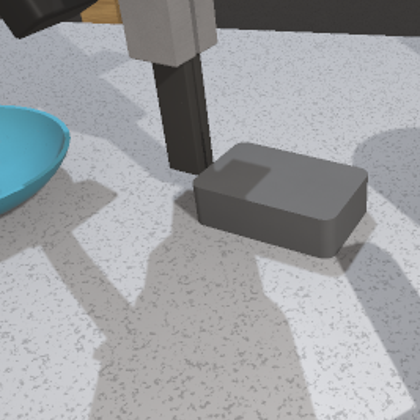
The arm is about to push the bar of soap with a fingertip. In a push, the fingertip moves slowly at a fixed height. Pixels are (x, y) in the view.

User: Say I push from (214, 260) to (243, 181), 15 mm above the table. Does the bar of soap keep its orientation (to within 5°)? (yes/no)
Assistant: no
